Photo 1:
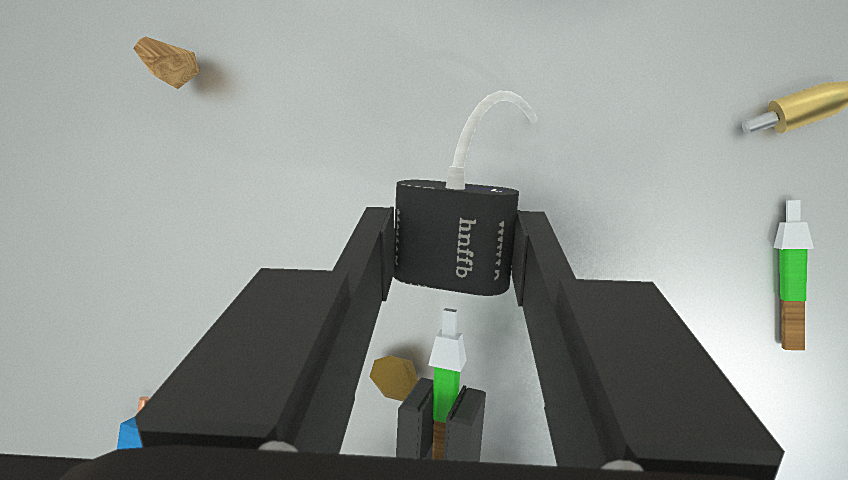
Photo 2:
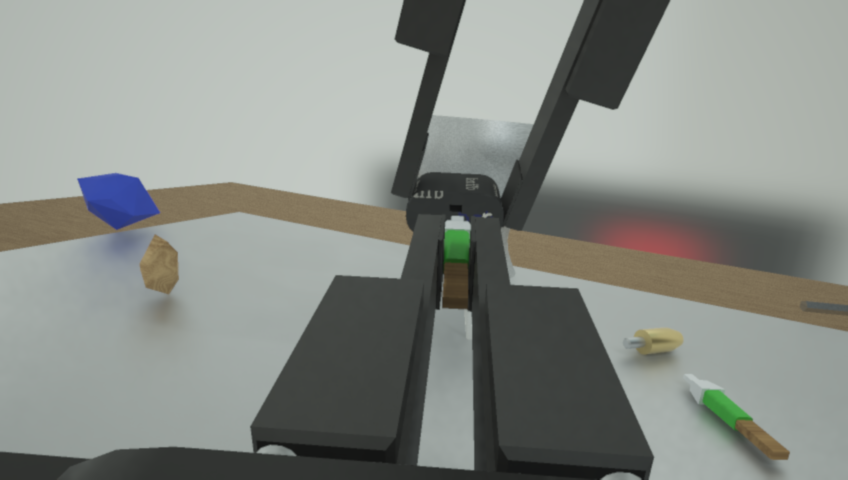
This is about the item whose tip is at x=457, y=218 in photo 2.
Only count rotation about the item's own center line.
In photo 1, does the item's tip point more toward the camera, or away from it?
Toward

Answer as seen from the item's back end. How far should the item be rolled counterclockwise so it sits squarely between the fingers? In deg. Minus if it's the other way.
0.0
